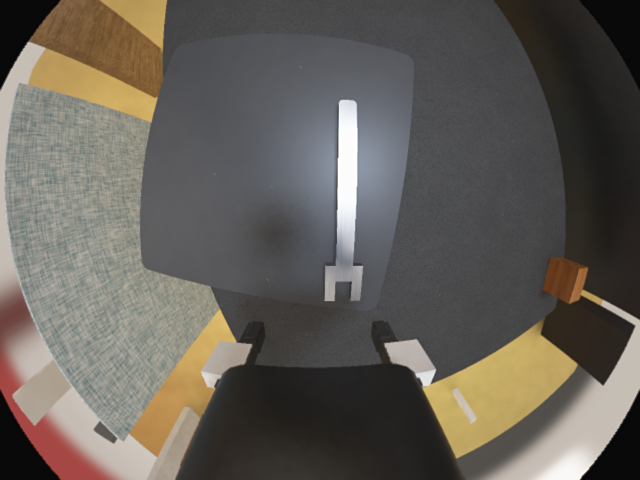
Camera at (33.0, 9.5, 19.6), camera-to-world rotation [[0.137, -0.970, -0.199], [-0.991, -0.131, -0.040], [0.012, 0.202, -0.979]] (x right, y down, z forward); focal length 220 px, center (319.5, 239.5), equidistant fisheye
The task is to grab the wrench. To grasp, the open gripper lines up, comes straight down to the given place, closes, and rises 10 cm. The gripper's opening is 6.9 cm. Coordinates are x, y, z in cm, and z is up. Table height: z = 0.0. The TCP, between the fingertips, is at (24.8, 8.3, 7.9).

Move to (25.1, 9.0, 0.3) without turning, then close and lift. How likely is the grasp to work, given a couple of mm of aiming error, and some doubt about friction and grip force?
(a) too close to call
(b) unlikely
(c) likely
b

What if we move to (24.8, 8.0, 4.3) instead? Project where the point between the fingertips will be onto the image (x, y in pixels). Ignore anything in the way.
(321, 304)

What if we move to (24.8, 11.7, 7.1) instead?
(268, 317)

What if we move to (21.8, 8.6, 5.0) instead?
(309, 338)

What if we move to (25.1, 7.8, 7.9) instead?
(326, 327)

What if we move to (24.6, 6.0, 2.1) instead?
(343, 297)

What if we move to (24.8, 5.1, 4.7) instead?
(358, 310)

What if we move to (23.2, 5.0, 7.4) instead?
(360, 347)

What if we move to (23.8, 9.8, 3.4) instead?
(298, 306)
